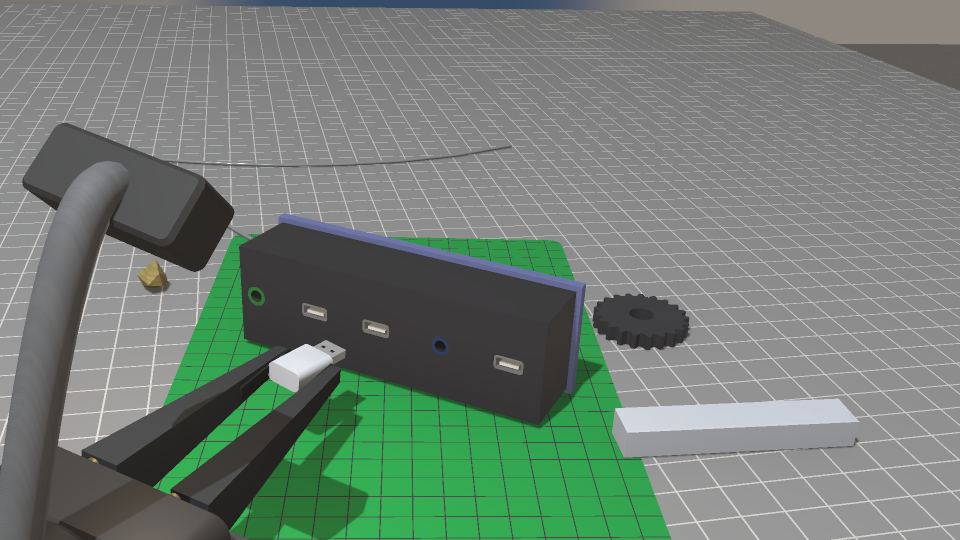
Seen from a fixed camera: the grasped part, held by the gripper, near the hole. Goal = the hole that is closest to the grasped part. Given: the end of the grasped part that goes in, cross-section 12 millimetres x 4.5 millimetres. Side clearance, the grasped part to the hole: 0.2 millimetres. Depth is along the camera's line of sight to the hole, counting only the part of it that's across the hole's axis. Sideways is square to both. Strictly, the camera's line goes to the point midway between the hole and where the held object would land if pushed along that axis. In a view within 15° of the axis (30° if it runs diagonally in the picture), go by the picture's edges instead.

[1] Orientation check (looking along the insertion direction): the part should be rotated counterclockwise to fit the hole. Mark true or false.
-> True
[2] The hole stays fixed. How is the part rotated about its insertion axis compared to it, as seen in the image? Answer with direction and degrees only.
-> clockwise 6 degrees
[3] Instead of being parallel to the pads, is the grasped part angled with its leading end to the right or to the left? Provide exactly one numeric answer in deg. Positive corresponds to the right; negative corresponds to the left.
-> 10
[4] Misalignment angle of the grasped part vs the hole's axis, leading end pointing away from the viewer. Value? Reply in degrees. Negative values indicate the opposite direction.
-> -4
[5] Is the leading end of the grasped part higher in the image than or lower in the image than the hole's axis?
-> Higher
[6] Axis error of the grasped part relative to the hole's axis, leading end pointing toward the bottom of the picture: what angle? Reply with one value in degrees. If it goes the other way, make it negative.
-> 7
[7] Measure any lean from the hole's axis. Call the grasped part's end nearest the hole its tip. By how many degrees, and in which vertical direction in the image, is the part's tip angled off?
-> 7° down
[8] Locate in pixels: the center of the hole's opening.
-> [375, 328]
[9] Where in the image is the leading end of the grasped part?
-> [335, 348]
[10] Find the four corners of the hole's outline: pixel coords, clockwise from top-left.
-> [364, 321], [386, 327], [386, 336], [364, 330]
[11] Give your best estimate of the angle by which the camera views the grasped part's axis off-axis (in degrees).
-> 47°
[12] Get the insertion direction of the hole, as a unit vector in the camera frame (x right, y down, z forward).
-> [0.42, -0.36, 0.83]
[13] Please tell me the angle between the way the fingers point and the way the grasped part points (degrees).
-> 10°
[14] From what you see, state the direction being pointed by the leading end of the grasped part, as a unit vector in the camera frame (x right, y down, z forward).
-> [0.54, -0.29, 0.79]
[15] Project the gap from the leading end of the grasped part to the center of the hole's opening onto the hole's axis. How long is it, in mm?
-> 30.4 mm
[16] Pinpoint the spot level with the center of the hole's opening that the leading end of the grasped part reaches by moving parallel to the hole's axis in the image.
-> [369, 322]
